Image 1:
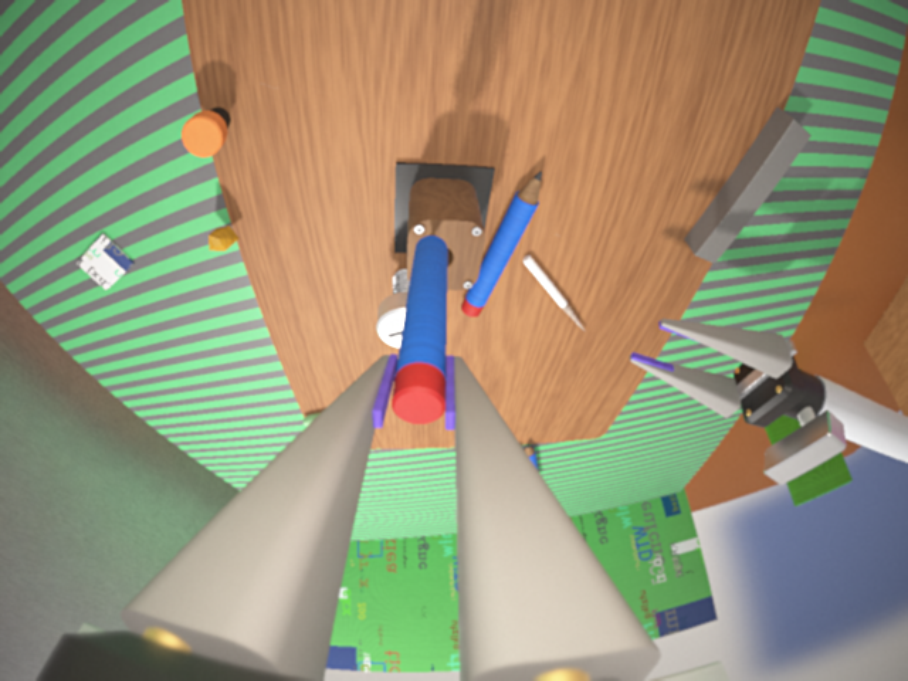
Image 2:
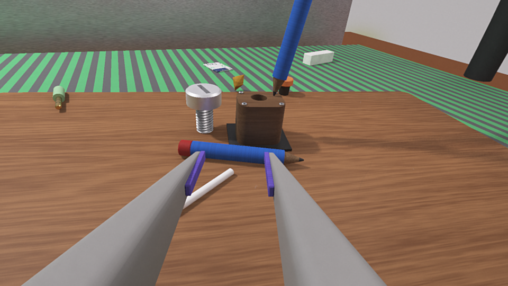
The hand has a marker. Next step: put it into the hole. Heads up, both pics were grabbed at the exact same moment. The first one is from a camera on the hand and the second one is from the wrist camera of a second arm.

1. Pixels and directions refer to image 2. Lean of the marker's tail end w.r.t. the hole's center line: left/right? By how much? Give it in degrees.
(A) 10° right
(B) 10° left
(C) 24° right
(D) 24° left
A
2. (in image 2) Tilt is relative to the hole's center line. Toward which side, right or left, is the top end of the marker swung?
right
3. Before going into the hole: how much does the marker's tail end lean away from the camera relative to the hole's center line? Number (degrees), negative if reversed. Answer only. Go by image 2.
7
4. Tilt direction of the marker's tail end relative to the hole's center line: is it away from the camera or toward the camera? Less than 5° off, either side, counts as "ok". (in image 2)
away
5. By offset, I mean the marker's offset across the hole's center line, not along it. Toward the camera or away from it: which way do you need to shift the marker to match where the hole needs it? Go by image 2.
Toward
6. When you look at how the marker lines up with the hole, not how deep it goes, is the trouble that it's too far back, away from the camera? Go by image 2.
Yes
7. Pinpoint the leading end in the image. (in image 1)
[432, 233]
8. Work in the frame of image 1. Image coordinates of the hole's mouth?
[437, 258]
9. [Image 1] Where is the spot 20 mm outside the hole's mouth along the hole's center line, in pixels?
[439, 283]
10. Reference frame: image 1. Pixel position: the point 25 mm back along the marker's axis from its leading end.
[431, 255]
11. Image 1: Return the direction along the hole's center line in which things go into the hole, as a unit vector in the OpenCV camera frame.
[-0.07, -0.76, 0.64]
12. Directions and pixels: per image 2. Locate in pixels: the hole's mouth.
[259, 97]
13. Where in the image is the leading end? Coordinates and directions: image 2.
[273, 95]
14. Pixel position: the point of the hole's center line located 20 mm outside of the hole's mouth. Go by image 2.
[260, 78]
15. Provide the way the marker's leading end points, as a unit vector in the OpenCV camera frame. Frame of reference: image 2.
[-0.26, 0.87, 0.42]
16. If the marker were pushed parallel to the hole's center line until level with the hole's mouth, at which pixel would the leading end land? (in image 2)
[273, 96]
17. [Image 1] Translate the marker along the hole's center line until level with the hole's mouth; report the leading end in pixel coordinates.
[432, 233]
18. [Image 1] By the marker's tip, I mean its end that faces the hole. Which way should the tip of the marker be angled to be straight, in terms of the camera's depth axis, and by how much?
Toward the camera, 12°
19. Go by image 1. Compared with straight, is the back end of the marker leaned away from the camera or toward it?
Toward the camera
